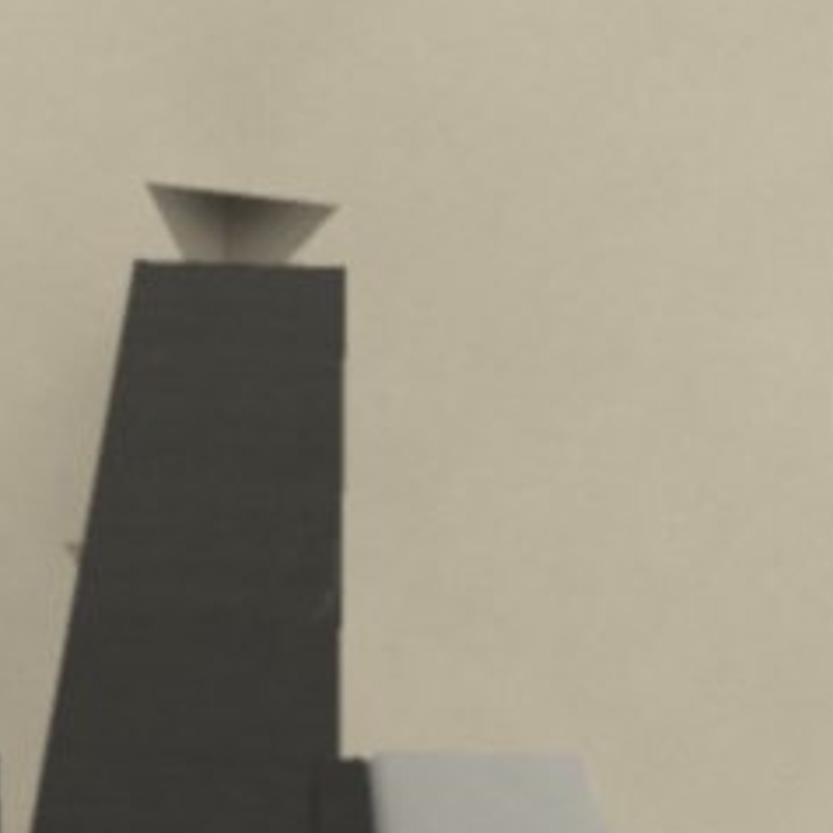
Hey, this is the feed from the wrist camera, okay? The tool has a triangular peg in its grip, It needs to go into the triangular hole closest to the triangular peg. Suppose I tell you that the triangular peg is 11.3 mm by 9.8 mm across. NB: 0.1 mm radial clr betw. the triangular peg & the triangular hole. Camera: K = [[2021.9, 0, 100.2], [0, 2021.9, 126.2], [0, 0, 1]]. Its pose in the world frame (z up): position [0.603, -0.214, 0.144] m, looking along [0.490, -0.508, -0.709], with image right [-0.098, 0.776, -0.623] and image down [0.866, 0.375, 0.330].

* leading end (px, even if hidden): (240, 308)
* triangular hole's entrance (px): (234, 241)
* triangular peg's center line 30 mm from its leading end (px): (201, 715)
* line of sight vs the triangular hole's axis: 32.2 deg
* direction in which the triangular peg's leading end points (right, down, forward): [0.11, -0.48, 0.87]
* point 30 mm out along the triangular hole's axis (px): (225, 583)
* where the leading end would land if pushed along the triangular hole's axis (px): (242, 199)
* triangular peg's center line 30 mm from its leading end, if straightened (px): (231, 717)

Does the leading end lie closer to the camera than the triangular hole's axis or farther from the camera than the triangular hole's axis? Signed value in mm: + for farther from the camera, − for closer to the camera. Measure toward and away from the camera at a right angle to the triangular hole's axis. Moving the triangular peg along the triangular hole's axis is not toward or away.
-2.9

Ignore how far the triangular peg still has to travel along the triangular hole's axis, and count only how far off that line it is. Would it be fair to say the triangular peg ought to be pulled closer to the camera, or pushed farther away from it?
pushed

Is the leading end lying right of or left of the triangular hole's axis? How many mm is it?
right, 0.4 mm

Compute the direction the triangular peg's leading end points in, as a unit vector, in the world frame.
[0.00, -0.53, -0.85]

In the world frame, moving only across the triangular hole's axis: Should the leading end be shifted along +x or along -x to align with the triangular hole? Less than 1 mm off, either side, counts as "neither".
+x

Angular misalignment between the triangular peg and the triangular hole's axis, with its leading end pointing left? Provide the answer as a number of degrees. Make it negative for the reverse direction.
-2.3

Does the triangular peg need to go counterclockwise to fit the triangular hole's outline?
No

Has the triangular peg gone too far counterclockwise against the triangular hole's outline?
Yes

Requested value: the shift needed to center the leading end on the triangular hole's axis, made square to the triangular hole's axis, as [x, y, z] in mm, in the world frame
[3.0, -0.1, 0.0]
